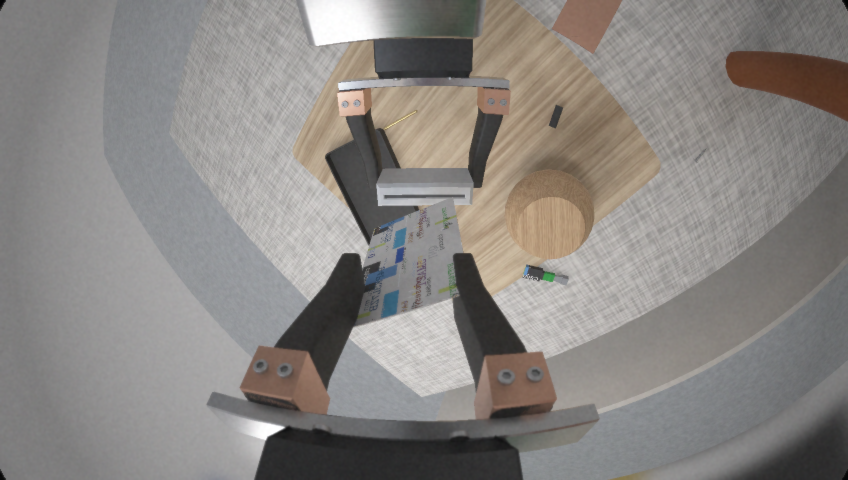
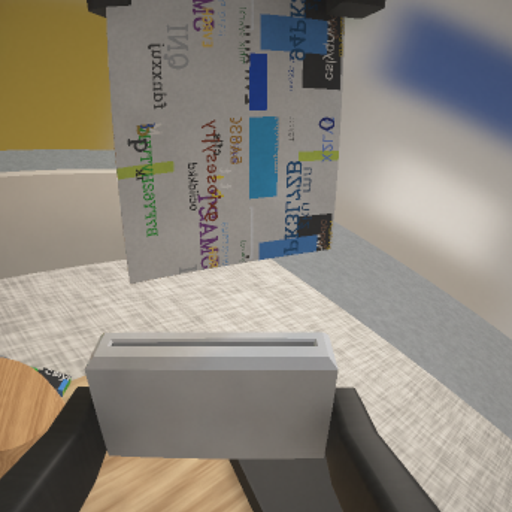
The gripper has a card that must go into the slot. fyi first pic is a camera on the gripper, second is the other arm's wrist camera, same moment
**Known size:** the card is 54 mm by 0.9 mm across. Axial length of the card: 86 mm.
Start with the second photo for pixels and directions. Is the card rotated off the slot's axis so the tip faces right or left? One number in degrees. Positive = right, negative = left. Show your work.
Tip at (238, 263)
50 mm back along its center line: (236, 54)
If it were straight, that would be at (236, 54)
The difference has a component of 0.0 px right
At about 4.73 px/mm, that's 0.0 / 4.73 = 0.0 mm
Its tail end leans asin(0.0 / 50) = 0° that way
So: 0

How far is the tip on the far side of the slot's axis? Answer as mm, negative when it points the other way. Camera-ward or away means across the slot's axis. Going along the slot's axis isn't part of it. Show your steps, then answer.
The second photo: tip at (238, 263), slot at (211, 342)
The first photo: tip at (412, 213), slot at (424, 196)
Let g be the gap along the axis, d the offset away from the second photo's camera, and s the offset to the right in the second photo
s ≈ 7.5 mm
In the second photo it looks 19.1 mm out along the axis: 0.84 g + 0.55 d - 0.02 s = 19.1
In the first photo it looks 10.7 mm out along the axis: 0.39 g + 0.92 d + 0.08 s = 10.7
Solving: g = 21.8 mm, d = 1.7 mm
So: +1.7

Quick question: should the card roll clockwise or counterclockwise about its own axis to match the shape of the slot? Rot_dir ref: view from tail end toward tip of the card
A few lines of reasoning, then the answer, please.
Across its tip, its midline runs from (135, 282) to (326, 249)
Matched to the slot, that would run from (136, 265) to (340, 264)
So it's rolled about 23° counterclockwise
So: clockwise

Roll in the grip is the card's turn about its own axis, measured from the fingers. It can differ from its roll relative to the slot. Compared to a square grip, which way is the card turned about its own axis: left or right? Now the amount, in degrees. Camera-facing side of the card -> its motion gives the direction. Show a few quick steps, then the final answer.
Across its tip, its midline runs from (135, 282) to (326, 249)
Square in the fingers, that would run from (136, 265) to (340, 264)
So it's rolled about 23° right
So: right, 23°
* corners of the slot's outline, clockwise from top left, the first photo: (384, 195), (465, 194), (465, 198), (384, 198)
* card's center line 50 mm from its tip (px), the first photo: (408, 259)
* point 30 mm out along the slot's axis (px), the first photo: (424, 216)
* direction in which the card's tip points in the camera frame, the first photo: [0.01, -0.52, 0.86]
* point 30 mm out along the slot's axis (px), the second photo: (206, 235)
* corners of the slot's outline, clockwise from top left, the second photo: (112, 340), (314, 339), (315, 344), (110, 345)
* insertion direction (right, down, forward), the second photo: [0.00, 0.82, 0.58]
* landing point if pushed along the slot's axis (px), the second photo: (238, 337)
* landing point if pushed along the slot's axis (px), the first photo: (413, 199)
